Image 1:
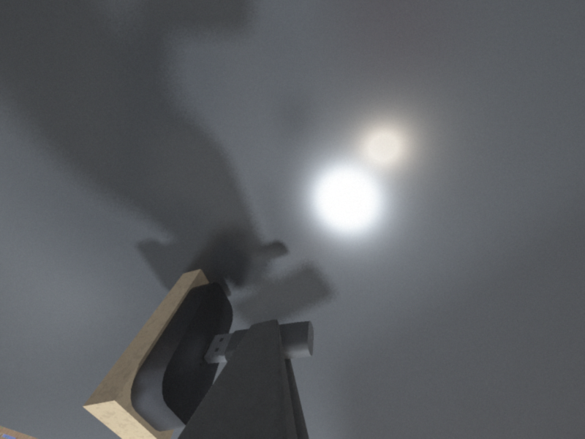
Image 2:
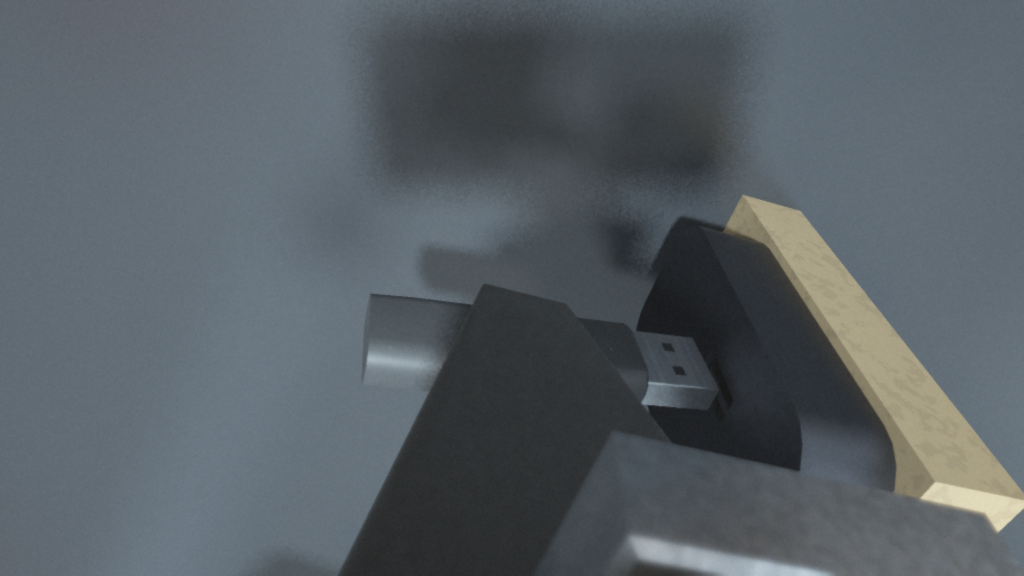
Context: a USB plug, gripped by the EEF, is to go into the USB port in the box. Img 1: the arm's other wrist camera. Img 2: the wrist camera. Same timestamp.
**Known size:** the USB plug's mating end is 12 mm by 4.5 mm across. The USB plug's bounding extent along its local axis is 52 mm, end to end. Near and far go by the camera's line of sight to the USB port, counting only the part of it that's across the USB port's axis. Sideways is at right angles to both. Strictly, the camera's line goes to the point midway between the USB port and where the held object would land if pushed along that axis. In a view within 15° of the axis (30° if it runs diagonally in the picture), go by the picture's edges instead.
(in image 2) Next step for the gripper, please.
Swing the USB plug's rear end 6° toward the top of the picture and 4° further from the camera, pivoting on its tip. Shift the USB plug 1.3 mm toward the bottom of the picture and 2.1 mm nearer to the camera. Then push it straight in.
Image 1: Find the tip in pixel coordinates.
[211, 348]
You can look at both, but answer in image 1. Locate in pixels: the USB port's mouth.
[206, 354]
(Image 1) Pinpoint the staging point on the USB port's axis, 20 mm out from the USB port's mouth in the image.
[244, 346]
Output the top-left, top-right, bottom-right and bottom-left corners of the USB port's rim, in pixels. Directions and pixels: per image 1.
[209, 339], [213, 345], [204, 370], [199, 364]
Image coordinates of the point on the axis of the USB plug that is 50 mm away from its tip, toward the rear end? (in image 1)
[306, 337]
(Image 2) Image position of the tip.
[700, 373]
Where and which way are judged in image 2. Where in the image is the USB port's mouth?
[715, 385]
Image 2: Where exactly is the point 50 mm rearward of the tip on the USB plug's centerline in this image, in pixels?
[380, 338]
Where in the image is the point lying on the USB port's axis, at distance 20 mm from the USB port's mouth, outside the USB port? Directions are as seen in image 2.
[594, 358]
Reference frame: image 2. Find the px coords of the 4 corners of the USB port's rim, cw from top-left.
[711, 348], [734, 401], [719, 424], [699, 370]
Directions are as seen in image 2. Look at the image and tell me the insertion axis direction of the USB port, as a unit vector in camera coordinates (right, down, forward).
[0.96, 0.23, 0.18]
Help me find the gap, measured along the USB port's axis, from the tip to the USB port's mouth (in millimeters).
1.8 mm
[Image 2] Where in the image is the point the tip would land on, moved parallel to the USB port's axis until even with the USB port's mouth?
[710, 375]
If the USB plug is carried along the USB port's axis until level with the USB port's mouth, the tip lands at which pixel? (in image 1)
[208, 349]
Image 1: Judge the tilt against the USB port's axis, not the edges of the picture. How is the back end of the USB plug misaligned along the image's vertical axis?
Tilted down
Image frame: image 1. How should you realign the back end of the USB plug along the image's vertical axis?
Tilt it up
